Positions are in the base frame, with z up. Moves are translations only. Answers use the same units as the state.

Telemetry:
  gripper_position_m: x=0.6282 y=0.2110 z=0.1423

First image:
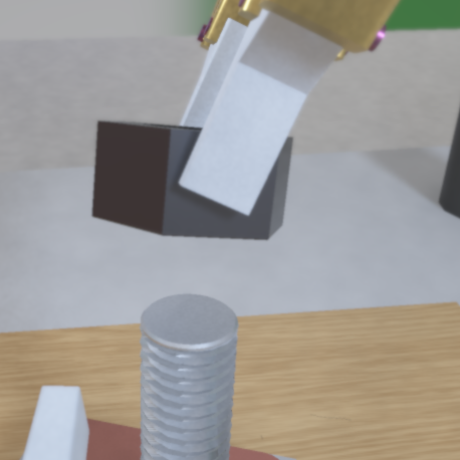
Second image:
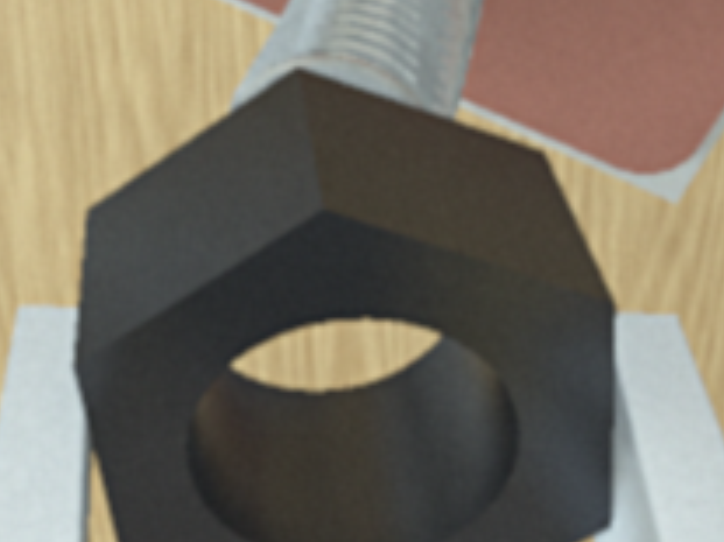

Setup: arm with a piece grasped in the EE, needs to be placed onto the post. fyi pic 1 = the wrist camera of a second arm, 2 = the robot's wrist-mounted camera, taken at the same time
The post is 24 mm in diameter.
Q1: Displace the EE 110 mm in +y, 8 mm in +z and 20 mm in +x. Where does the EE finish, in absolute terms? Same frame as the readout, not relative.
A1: x=0.6482 y=0.3210 z=0.1503
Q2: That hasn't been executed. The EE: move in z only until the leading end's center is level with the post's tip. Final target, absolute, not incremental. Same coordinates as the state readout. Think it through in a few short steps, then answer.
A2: Now at x=0.6282 y=0.2110 z=0.1423
Move by x=0.0000 y=0.0000 z=-0.0231
x: 0.6282 + 0.0000 = 0.6282
y: 0.2110 + 0.0000 = 0.2110
z: 0.1423 - 0.0231 = 0.1192
So: x=0.6282 y=0.2110 z=0.1192
